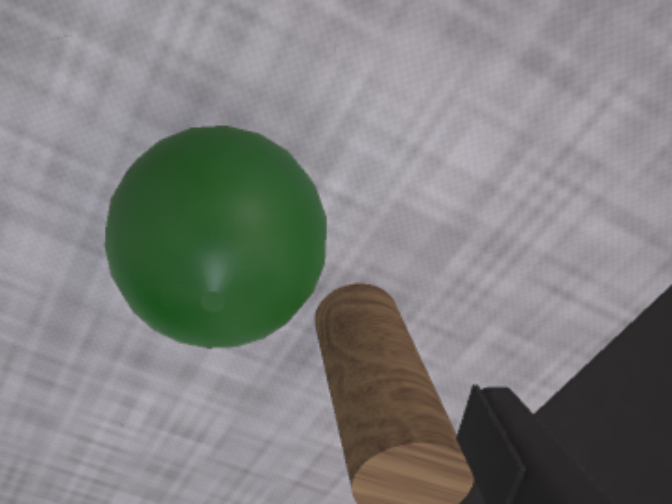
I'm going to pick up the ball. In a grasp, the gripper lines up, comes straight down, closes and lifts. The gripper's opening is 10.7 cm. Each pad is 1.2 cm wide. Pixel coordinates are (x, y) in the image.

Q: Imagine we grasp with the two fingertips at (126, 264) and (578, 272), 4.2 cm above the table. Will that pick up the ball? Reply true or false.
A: false
